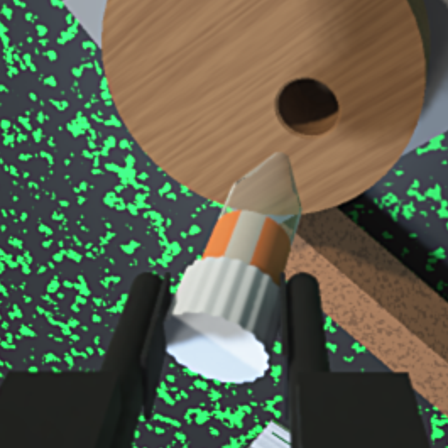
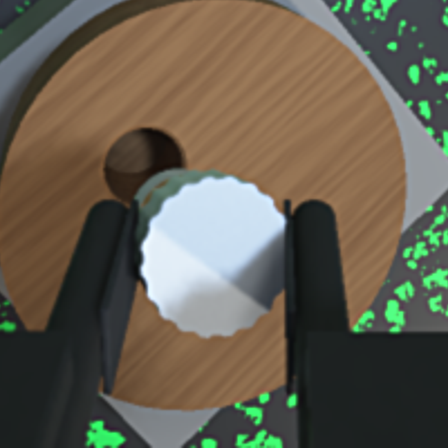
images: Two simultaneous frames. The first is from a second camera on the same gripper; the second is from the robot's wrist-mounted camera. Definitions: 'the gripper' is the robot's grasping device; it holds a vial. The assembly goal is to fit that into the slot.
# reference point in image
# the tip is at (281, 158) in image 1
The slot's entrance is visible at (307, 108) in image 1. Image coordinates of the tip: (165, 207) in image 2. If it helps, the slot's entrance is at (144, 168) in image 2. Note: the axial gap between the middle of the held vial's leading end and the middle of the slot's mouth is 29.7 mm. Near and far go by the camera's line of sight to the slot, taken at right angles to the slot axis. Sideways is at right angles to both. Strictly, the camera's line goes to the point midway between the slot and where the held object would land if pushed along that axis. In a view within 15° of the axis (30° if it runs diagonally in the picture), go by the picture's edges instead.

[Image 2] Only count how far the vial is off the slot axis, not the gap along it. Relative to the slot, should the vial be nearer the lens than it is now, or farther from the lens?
Farther
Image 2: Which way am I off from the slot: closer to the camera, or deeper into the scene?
Closer to the camera.
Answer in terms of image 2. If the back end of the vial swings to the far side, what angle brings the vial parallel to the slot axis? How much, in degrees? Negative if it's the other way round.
12
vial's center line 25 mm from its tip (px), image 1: (256, 228)
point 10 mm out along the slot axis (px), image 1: (300, 123)
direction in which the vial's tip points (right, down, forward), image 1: [0.25, -0.55, 0.80]
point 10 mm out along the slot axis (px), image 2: (149, 181)
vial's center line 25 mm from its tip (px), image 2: (183, 224)
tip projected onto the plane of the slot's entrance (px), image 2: (147, 163)
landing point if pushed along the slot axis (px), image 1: (305, 112)
